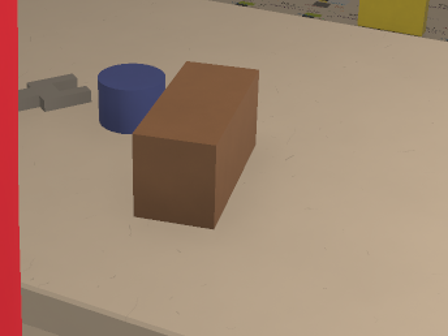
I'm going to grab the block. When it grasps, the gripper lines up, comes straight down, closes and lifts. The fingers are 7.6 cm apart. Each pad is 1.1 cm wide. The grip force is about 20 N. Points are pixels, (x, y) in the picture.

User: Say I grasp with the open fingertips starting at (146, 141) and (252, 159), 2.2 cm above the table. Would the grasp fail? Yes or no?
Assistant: No
